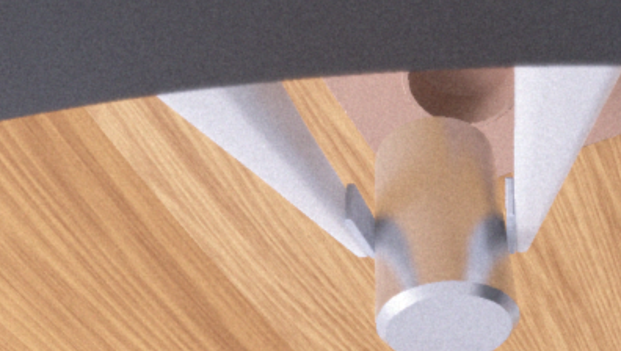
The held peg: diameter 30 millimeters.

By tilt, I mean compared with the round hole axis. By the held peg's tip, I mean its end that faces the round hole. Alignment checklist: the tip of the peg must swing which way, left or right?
right
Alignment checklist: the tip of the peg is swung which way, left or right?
left
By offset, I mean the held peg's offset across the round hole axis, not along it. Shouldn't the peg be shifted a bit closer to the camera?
Yes
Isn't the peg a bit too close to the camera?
No
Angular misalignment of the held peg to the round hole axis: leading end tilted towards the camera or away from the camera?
towards
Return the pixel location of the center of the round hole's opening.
[462, 79]
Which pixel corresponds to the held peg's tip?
[434, 157]
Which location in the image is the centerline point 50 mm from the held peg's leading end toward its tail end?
[448, 322]
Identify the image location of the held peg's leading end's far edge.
[430, 192]
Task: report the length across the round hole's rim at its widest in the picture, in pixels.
108 px
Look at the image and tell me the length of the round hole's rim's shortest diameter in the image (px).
93 px
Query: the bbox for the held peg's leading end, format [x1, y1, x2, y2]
[382, 118, 485, 192]
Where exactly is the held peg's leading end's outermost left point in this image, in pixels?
[382, 157]
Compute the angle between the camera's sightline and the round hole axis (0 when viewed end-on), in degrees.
30 degrees
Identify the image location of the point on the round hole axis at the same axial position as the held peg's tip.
[457, 134]
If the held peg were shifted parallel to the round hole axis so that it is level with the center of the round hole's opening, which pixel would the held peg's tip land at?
[441, 100]
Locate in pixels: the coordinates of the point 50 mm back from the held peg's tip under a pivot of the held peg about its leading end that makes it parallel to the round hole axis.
[417, 305]
